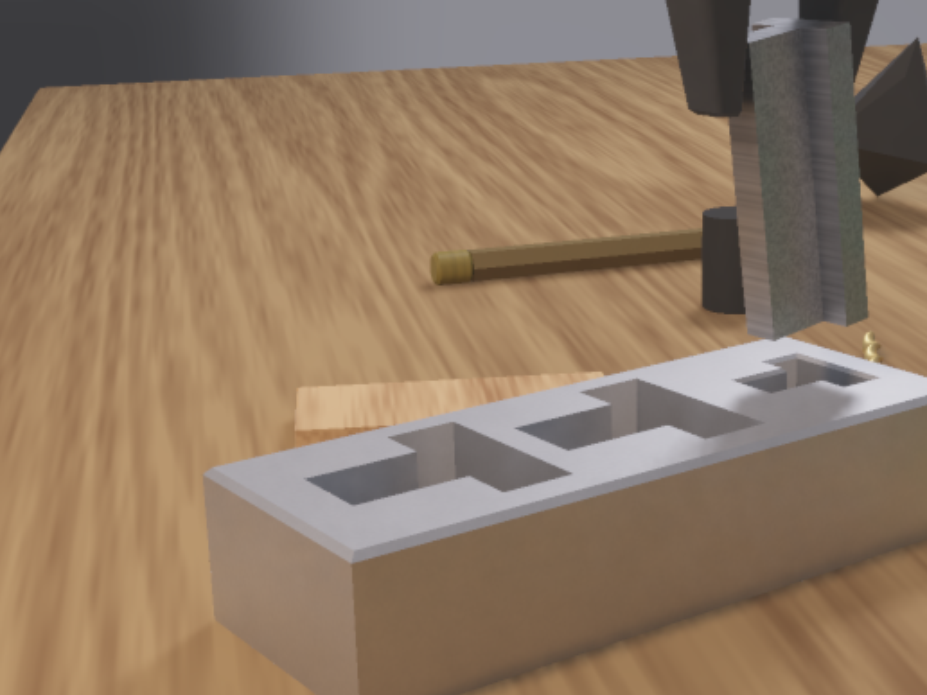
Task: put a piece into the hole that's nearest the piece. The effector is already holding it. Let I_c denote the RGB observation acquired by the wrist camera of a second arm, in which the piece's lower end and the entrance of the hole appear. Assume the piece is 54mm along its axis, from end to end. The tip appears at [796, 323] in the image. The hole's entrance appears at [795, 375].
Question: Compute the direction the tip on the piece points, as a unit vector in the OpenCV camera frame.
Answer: [0.14, 0.92, 0.36]
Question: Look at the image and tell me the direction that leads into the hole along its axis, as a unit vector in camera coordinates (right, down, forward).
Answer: [0.03, 0.95, 0.30]
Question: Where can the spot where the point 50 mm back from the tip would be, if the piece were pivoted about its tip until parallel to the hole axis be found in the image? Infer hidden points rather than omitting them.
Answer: [803, 49]
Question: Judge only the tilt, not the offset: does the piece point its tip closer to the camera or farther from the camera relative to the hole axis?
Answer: farther
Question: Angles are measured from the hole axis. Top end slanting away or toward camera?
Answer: toward
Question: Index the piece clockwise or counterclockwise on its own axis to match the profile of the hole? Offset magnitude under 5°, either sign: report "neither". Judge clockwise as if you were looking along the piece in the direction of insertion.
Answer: neither
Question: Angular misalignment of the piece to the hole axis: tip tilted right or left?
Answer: right
